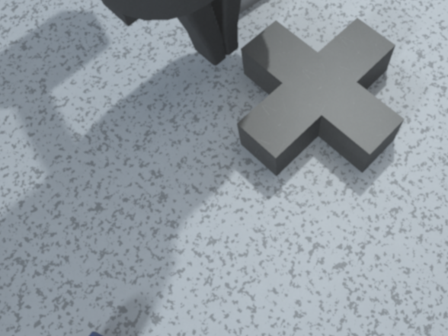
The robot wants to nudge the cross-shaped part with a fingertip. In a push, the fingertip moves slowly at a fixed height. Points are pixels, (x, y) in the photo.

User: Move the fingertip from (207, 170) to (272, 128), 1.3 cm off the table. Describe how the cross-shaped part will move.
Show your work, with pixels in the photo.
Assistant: In the photo, it goes mostly right.
The center of mass is at (318, 94).
The push's line passes through the center of mass.
Pushing right, through the center of mass, slides it with almost no turn.
Answer: It slides along with almost no turn.
